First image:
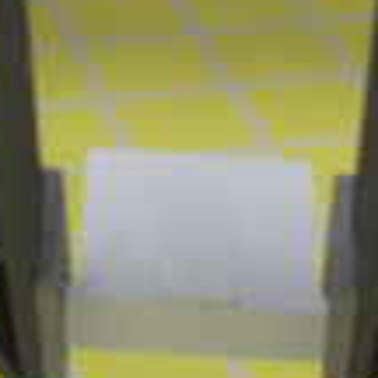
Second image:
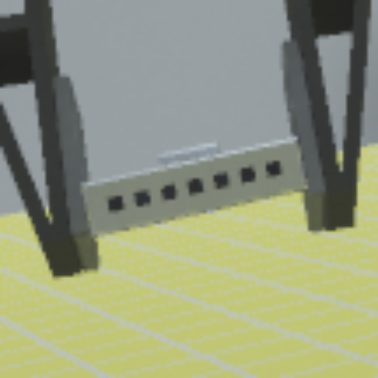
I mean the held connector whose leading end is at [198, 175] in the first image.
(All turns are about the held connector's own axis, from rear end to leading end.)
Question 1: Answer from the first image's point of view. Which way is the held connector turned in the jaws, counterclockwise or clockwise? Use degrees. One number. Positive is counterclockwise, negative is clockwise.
-3

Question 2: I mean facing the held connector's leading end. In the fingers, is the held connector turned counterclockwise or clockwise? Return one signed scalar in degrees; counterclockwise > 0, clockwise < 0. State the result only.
3

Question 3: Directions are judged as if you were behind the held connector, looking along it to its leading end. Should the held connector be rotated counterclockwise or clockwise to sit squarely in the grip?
counterclockwise
